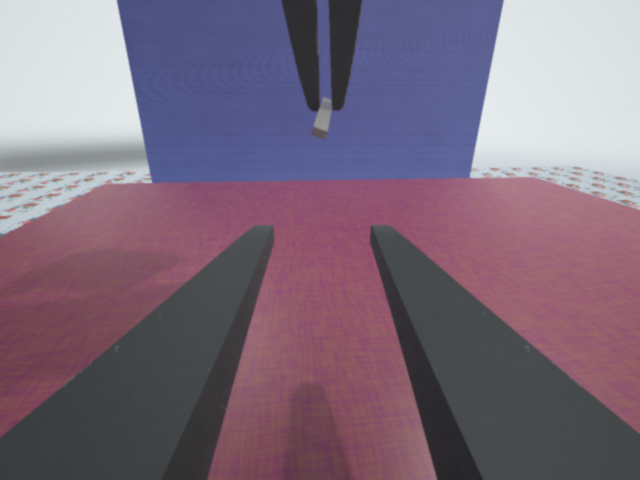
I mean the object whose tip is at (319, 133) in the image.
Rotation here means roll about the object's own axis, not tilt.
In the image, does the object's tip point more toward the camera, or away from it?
Toward

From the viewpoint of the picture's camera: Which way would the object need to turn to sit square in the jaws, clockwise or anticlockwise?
Anticlockwise

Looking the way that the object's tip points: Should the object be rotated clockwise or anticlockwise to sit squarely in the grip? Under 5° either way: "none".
Clockwise
